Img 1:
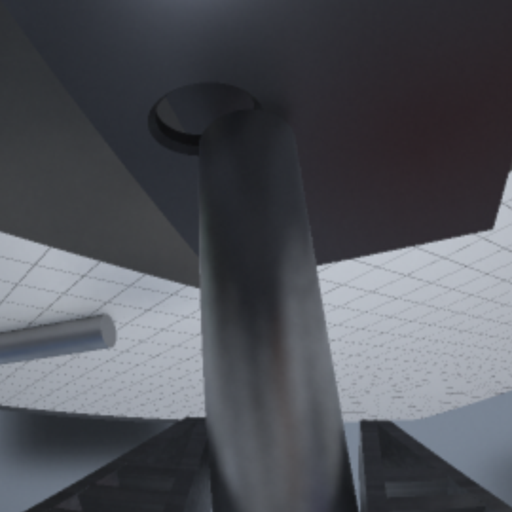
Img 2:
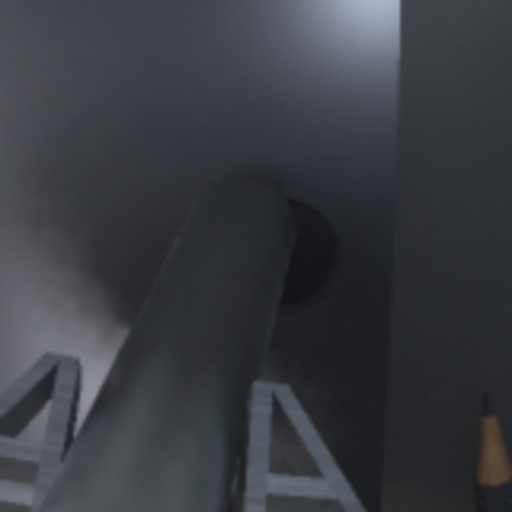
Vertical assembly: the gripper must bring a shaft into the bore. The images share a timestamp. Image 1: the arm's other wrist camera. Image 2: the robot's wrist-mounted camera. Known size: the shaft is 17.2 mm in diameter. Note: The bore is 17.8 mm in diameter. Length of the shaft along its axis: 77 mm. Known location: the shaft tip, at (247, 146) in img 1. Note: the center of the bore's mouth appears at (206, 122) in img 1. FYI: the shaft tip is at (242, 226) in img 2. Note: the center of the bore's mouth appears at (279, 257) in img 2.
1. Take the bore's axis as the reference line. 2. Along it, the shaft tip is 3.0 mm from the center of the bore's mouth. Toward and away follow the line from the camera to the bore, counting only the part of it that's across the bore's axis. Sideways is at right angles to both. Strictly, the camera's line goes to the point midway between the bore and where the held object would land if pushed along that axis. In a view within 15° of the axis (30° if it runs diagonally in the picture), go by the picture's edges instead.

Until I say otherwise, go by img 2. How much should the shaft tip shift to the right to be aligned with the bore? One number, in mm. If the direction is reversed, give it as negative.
7.5
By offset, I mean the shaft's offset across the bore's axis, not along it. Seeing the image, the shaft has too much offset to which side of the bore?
The left
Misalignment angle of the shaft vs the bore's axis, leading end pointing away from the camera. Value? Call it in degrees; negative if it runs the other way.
-10.7
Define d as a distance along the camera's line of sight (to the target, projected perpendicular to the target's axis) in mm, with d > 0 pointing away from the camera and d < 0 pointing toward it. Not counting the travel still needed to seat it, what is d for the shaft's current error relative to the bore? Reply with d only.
-3.1
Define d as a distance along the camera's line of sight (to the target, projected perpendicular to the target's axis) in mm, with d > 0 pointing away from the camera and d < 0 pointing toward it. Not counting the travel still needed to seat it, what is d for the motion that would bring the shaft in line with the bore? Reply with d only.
3.1
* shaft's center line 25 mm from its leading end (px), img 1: (257, 261)
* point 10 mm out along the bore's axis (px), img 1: (208, 169)
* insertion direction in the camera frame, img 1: [-0.16, -0.88, 0.45]
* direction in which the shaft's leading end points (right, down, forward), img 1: [-0.15, -0.77, 0.62]
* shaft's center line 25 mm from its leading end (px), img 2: (214, 302)
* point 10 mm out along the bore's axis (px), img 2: (272, 274)
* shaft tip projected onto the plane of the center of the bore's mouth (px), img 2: (244, 221)
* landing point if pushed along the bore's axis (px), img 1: (246, 133)
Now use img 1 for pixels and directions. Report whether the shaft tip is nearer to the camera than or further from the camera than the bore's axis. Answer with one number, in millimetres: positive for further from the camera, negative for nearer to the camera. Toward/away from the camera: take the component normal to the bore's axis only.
4.3
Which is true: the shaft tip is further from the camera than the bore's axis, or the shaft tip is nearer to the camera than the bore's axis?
further
